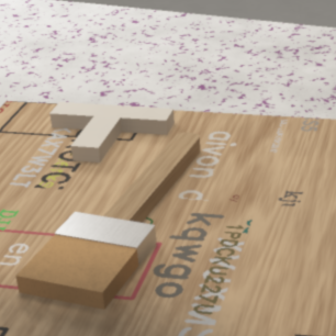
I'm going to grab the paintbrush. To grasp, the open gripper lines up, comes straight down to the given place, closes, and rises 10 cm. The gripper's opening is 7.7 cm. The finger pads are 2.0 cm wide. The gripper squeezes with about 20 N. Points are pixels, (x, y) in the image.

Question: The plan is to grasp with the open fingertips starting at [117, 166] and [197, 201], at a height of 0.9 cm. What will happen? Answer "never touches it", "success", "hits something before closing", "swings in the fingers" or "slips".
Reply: success
